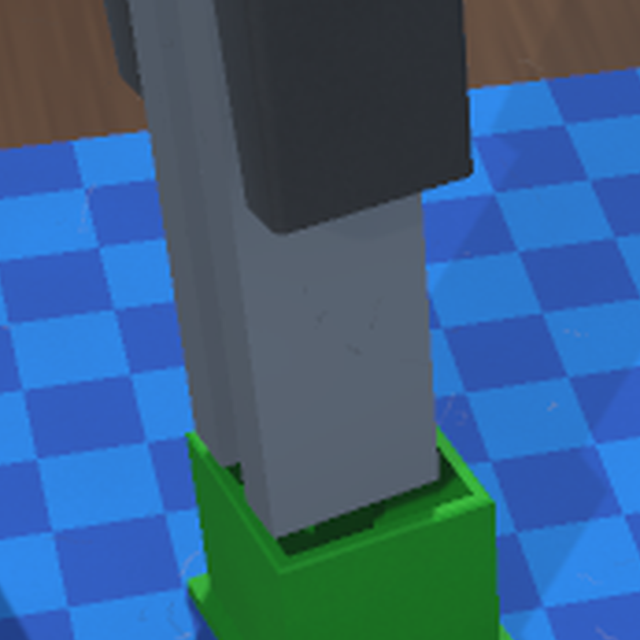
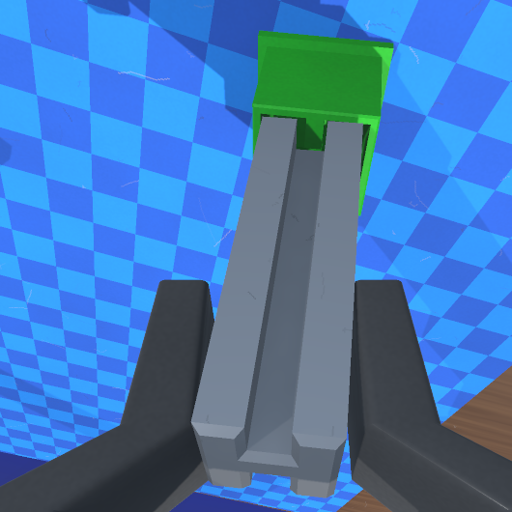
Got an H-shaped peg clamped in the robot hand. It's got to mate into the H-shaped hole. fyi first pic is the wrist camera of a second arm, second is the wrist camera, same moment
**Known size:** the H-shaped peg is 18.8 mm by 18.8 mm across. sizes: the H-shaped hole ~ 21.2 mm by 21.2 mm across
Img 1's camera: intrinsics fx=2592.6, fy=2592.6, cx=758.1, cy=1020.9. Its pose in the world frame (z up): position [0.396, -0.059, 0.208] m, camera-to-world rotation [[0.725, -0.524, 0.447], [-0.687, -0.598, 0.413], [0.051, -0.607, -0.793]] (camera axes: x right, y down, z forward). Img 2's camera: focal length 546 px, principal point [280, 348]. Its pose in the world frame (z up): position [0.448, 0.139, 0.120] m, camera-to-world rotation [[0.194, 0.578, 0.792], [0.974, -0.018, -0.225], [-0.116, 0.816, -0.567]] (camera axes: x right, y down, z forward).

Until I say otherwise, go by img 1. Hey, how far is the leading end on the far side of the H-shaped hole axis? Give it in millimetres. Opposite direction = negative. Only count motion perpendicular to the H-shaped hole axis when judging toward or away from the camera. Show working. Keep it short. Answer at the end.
Img 1: leading end at [317, 463], H-shaped hole at [338, 464]
Img 2: leading end at [310, 159], H-shaped hole at [310, 165]
Let g be the gap along the axis, d the offset away from img 1's camera, and s the offset to the right in img 1
s ≈ -2.2 mm
In img 1 it looks 0.3 mm out along the axis: 0.76 g + 0.65 d = 0.3
In img 2 it looks -0.2 mm across the axis (right is positive): 0.95 d - 0.32 s = -0.2
Solving: g = 1.2 mm, d = -1.0 mm
=> -1.0
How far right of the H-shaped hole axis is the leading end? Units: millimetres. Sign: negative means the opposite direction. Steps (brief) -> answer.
Leading end at [317, 463], H-shaped hole at [338, 464]
Gap along the axis ≈ 1.2 mm
Pushed straight in, it lands at [318, 472]
Its miss has a component of 21.1 px left
Scale that way ≈ 9.59 px/mm
Offset = 21.1 / 9.59 = 2.2 mm
=> -2.2
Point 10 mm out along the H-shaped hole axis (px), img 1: [331, 388]
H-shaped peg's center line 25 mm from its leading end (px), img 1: [295, 263]
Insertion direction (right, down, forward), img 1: [-0.05, 0.61, 0.79]
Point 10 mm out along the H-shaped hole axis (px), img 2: [306, 197]
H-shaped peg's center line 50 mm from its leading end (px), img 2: [282, 365]
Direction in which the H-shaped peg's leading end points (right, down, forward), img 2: [0.12, -0.82, 0.57]
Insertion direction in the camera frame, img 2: [0.12, -0.82, 0.57]
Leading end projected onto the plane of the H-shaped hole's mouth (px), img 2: [311, 155]
